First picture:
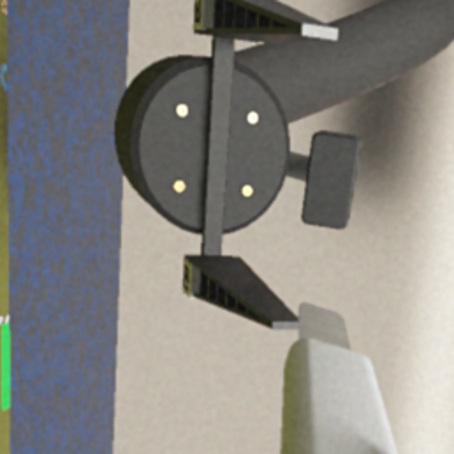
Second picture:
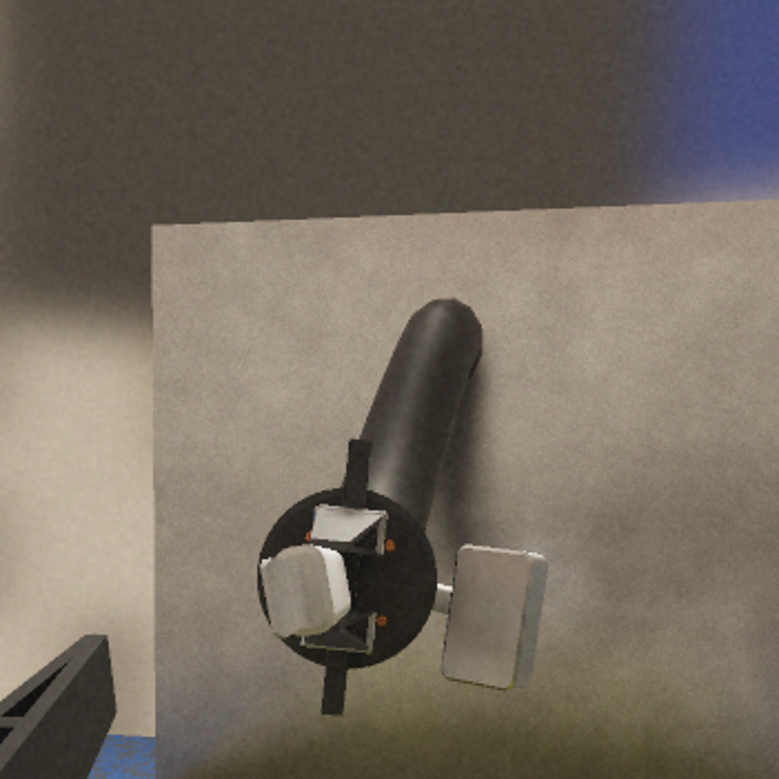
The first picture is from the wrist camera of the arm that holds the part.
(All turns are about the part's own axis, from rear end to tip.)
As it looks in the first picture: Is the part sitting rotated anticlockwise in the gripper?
no
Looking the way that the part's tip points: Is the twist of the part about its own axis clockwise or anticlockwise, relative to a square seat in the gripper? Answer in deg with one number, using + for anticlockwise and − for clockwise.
-16.4
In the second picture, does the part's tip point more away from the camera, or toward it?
toward
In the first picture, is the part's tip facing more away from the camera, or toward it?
away
